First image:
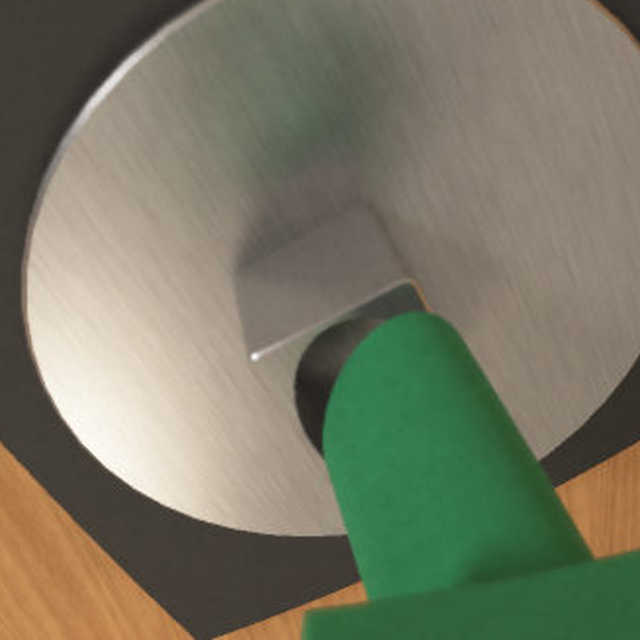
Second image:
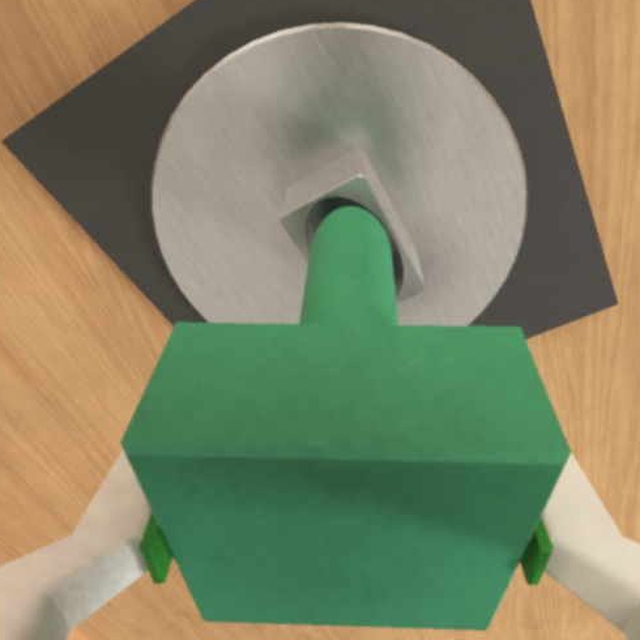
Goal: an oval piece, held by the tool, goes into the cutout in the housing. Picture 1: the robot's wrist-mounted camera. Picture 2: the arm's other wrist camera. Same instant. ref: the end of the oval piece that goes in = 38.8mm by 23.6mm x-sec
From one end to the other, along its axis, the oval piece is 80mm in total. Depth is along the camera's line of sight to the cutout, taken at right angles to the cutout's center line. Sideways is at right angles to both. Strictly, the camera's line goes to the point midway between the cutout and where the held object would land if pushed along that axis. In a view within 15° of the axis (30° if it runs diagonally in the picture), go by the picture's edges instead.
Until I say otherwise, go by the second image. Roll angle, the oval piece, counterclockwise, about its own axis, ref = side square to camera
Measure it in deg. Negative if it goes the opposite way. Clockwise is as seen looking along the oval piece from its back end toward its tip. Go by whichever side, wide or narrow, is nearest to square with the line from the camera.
1
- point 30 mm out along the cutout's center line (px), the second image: (357, 317)
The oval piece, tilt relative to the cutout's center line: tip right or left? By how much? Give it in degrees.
right, 1 deg
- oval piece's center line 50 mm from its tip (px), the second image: (347, 405)
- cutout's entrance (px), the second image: (355, 256)
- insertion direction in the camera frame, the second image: [0.01, -0.56, 0.83]
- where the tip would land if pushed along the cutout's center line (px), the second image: (350, 261)
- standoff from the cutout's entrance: 0.42 cm
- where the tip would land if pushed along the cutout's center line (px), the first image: (392, 402)
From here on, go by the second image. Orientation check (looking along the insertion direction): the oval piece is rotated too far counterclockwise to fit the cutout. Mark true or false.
False
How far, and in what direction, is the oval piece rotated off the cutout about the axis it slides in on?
29 degrees clockwise
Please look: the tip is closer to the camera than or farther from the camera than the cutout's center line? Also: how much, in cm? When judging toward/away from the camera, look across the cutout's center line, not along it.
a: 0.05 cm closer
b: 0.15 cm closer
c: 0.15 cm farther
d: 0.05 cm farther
c
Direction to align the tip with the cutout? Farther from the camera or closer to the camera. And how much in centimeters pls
closer, 0.15 cm
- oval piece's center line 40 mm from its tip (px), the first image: (485, 617)
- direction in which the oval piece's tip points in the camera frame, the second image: [0.03, -0.61, 0.79]
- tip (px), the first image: (399, 419)
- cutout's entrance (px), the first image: (382, 410)
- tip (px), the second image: (350, 268)
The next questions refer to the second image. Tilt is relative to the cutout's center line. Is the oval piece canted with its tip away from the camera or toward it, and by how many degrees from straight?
Tip toward the camera, 3°
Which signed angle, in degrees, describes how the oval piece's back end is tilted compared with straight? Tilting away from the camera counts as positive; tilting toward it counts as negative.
+3°
